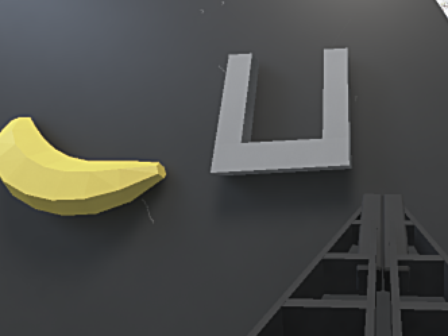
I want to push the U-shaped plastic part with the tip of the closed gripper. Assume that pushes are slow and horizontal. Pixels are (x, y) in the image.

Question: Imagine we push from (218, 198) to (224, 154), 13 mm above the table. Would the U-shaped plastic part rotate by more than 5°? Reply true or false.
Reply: true

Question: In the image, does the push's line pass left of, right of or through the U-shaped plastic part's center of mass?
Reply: Left of it

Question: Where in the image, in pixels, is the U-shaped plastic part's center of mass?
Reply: (286, 120)
